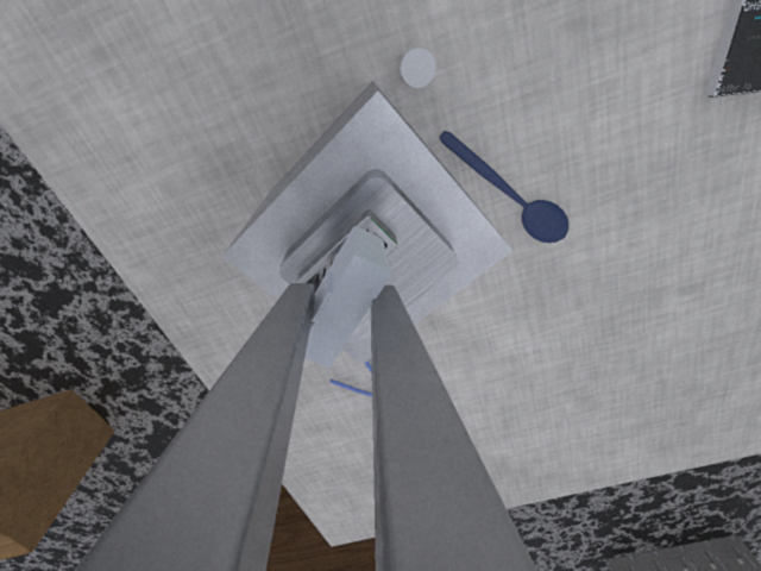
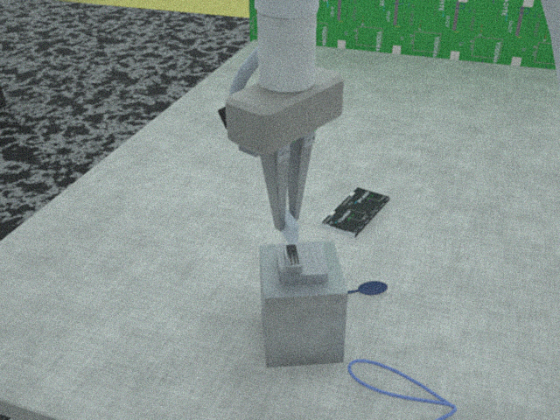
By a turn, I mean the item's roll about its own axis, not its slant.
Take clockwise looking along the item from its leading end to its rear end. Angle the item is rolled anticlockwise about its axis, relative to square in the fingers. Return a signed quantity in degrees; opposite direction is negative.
28

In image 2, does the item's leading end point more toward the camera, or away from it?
Away
